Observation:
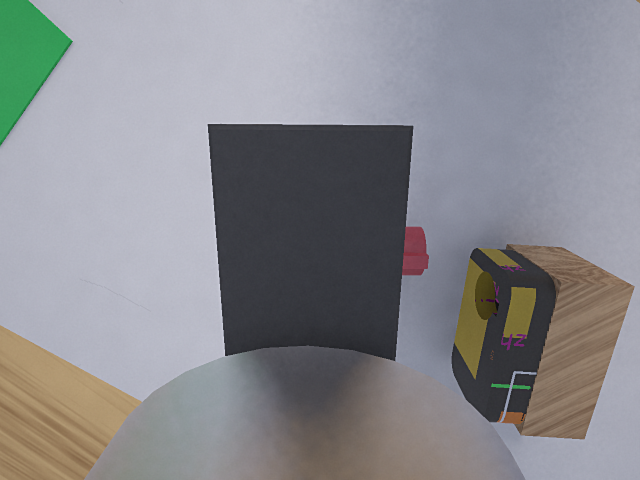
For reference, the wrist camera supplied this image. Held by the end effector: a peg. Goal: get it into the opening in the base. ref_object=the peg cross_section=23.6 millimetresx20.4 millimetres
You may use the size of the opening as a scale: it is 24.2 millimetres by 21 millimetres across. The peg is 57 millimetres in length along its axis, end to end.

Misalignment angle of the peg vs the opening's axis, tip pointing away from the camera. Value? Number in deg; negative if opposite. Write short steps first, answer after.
If it were straight, the peg would be seen about 76° from end-on
It's seen about 75° from end-on
Its tail end leans 76 - 75 = 1° toward the camera, so its tip points away from the camera
Answer: 1
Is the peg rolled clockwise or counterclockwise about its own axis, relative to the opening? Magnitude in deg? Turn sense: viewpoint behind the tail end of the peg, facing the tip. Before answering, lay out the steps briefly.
Across its tip, its midline runs from [417, 273] to [421, 227]
Matched to the opening, that would run from [417, 273] to [421, 227]
So it's rolled about 0°
Answer: 0°
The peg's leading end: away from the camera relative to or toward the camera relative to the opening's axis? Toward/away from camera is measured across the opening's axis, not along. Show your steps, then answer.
Tip at [419, 251], opening at [484, 295]
Gap along the axis ≈ 31.3 mm
Pushed straight in, it lands at [494, 255]
Its miss has a component of 9.1 px toward the camera
Scale that way ≈ 1.04 px/mm
Offset = 9.1 / 1.04 = 8.8 mm
Answer: Toward
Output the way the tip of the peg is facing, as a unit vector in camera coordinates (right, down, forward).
[1.00, 0.01, 0.01]
